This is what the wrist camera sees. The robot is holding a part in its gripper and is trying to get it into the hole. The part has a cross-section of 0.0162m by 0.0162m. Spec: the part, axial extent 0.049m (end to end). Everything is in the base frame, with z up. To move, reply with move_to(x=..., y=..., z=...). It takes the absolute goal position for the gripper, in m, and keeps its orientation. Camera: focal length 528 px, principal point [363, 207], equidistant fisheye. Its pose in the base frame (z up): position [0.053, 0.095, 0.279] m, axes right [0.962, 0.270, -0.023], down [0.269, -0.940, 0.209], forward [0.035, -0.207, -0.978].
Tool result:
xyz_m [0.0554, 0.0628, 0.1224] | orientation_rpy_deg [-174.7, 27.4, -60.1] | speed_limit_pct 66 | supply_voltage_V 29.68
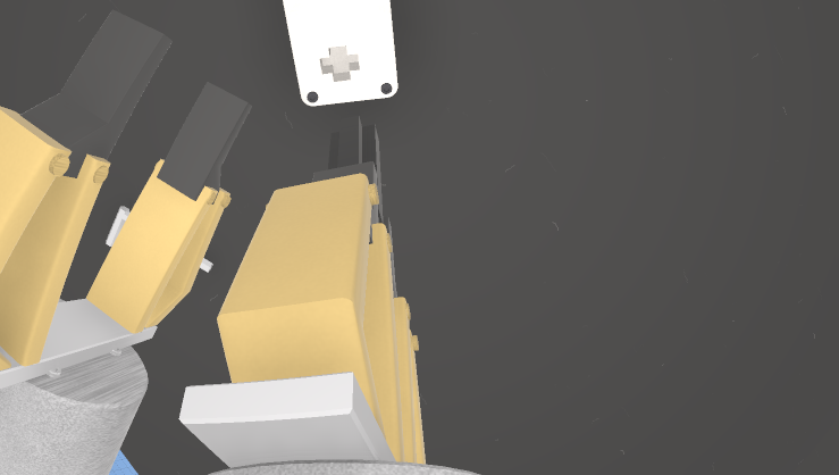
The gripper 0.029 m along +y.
move_to(x=0.0554, y=0.0918, z=0.1224)
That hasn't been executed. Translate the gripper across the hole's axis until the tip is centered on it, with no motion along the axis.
move_to(x=0.0494, y=0.0628, z=0.1236)
